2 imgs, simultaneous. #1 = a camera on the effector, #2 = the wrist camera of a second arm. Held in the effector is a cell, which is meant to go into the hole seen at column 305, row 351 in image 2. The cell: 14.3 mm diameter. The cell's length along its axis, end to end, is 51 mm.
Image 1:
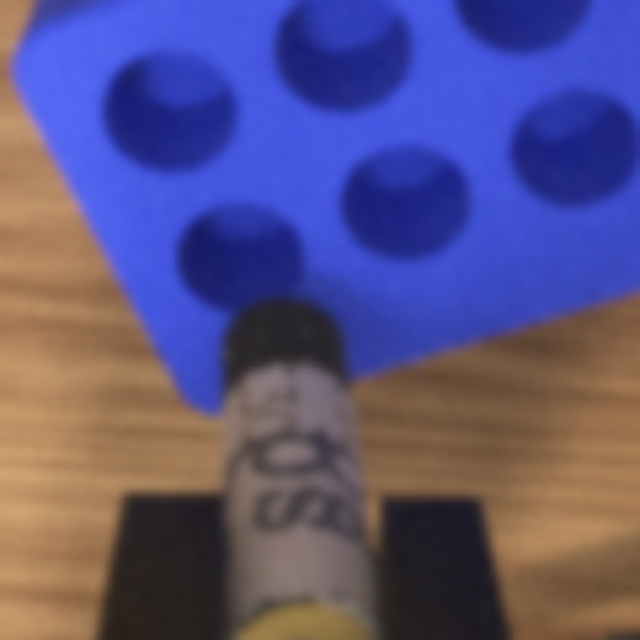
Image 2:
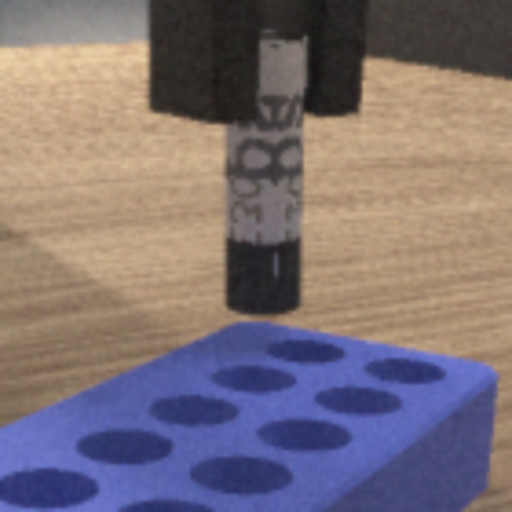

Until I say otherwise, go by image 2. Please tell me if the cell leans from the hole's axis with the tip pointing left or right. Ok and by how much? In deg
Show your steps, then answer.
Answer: Tip at (262, 306)
50 mm back along its center line: (264, 37)
If it were straight, that would be at (273, 36)
The difference has a component of 8.4 px left
At about 5.63 px/mm, that's 8.4 / 5.63 = 1.5 mm
Its back end leans asin(1.5 / 50) = 2° that way, so its tip points right
=> 2° right
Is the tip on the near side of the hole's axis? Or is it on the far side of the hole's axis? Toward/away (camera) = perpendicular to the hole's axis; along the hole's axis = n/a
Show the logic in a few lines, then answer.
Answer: Image 2: tip at (262, 306), hole at (305, 351)
Image 1: tip at (282, 347), hole at (240, 259)
Let g be the gap along the axis, d the offset away from image 2's camera, and s the offset to the right in image 2
s ≈ -8.4 mm
In image 2 it looks 8.0 mm out along the axis: 0.96 g + 0.29 d = 8.0
In image 1 it looks 5.2 mm across the axis (right is positive): -0.62 d - 0.78 s = 5.2
Solving: g = 7.7 mm, d = 2.2 mm
=> far side
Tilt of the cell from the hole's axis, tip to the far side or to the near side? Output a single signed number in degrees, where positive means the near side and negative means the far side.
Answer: -2
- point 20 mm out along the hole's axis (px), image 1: (236, 355)
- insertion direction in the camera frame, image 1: [0.01, -0.67, 0.74]
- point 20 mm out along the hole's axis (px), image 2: (310, 246)
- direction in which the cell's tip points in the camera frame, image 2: [0.00, 0.94, 0.35]
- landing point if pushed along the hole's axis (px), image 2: (261, 346)
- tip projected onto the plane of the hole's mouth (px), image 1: (282, 311)
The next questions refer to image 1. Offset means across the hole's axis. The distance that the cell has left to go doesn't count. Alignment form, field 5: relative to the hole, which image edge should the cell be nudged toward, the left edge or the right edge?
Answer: Left edge
